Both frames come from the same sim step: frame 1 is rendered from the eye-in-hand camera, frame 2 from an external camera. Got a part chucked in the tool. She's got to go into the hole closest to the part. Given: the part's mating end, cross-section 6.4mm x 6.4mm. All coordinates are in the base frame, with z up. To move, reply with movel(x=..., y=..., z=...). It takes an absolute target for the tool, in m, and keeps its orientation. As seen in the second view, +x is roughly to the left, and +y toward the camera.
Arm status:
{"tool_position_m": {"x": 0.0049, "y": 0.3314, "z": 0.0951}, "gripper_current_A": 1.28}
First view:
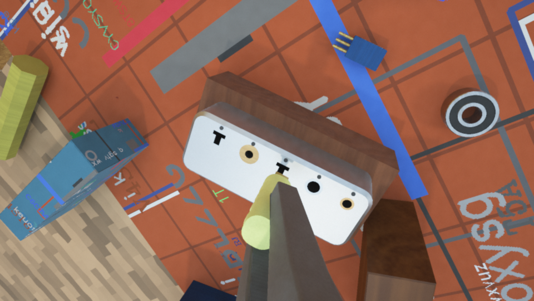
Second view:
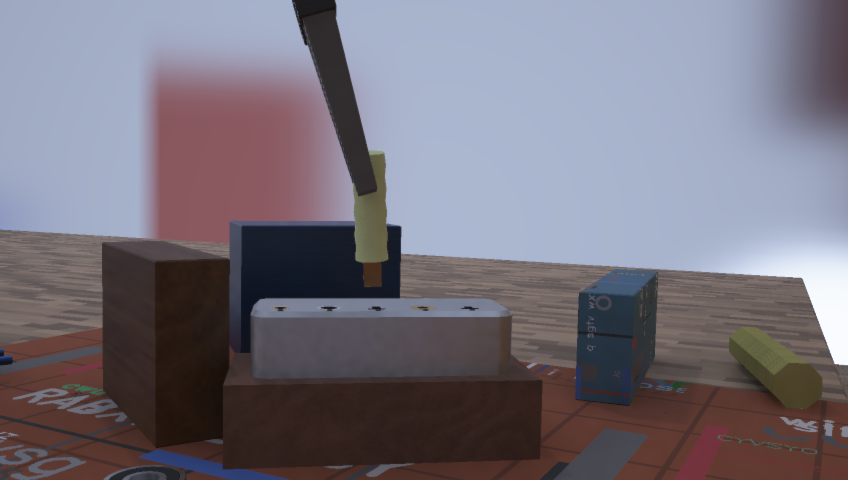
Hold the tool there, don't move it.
movel(x=0.0049, y=0.3314, z=0.0951)
